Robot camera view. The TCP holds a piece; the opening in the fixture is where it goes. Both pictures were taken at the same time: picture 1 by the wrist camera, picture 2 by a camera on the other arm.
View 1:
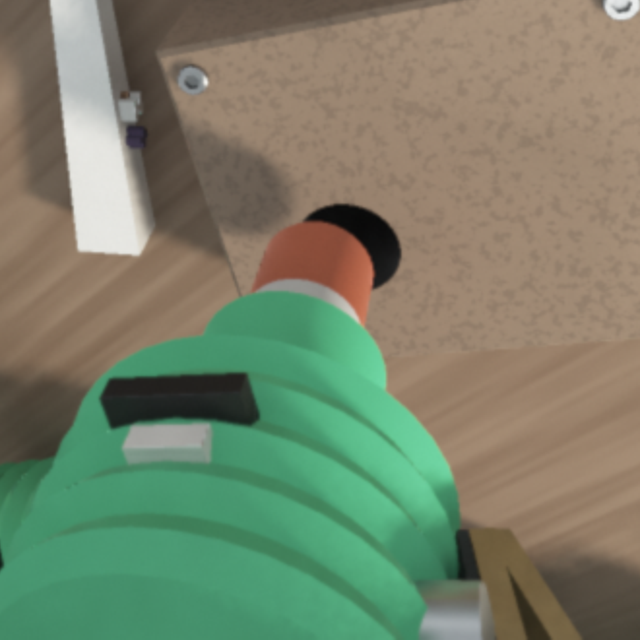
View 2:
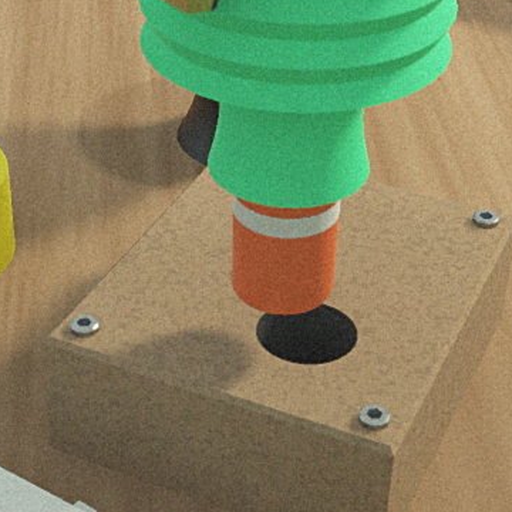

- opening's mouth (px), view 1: (347, 249)
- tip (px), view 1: (318, 265)
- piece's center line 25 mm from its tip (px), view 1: (290, 370)
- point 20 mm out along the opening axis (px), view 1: (330, 323)
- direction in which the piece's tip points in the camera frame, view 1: [0.24, -0.43, 0.87]
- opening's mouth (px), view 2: (306, 332)
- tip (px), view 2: (282, 285)
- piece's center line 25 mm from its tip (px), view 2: (288, 161)
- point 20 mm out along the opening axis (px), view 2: (312, 239)
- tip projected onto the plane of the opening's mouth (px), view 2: (279, 332)
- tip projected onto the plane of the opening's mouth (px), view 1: (327, 229)

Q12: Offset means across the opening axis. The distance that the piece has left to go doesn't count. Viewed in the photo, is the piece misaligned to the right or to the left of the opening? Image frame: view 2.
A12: Left
